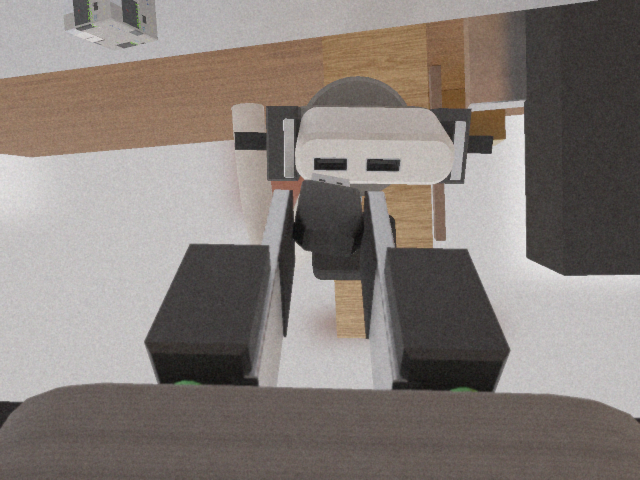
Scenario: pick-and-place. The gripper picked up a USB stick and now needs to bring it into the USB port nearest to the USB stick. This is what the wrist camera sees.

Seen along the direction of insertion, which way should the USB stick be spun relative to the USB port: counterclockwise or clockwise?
It should be spun counterclockwise.

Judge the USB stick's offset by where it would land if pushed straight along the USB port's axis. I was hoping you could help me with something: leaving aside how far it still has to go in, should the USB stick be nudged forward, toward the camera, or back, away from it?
back

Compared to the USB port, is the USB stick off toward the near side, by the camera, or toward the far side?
Toward the near side, 4.7 mm.

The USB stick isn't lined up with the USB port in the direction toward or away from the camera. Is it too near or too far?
Too near

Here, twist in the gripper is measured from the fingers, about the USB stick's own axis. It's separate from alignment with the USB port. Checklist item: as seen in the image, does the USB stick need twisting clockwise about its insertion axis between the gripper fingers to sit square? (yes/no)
No

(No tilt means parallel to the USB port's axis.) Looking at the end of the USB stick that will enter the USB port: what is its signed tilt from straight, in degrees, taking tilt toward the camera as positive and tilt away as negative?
-6°

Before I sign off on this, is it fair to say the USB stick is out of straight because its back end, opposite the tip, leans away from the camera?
No
